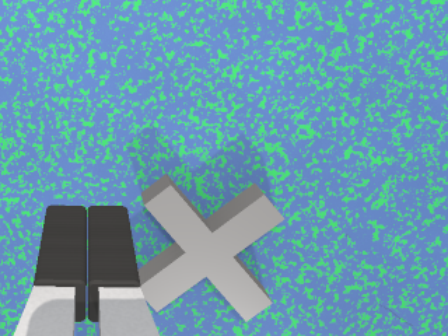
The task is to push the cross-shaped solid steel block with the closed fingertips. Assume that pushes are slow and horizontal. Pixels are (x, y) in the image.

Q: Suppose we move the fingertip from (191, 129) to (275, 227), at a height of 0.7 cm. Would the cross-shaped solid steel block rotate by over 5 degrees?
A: Yes
